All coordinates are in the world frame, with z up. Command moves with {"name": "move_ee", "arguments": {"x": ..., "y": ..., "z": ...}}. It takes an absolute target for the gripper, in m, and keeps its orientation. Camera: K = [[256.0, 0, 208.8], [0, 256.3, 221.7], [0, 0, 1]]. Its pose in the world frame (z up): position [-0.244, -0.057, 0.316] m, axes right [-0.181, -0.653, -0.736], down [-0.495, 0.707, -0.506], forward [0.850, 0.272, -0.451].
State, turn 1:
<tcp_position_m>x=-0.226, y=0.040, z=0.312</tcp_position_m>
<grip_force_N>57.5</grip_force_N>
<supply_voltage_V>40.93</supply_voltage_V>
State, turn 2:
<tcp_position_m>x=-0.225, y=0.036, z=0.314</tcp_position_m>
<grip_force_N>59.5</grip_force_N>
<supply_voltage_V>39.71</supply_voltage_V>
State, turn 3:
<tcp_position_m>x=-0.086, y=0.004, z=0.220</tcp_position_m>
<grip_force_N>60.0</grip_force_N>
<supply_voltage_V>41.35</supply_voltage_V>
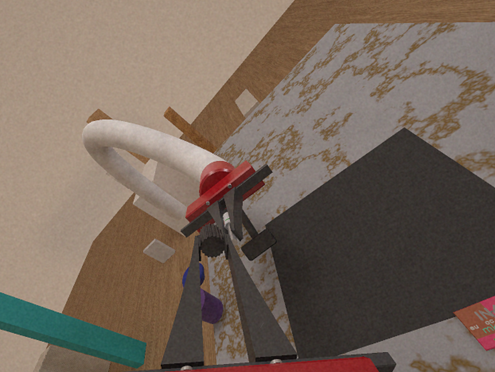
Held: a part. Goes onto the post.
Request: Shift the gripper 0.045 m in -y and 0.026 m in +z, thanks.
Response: {"name": "move_ee", "arguments": {"x": -0.086, "y": -0.041, "z": 0.246}}
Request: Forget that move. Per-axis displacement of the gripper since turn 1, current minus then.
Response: x=0.140, y=-0.036, z=-0.092
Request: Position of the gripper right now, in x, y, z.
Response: x=-0.086, y=0.004, z=0.220
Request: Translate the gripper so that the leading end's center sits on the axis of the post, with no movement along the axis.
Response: {"name": "move_ee", "arguments": {"x": -0.090, "y": -0.002, "z": 0.201}}
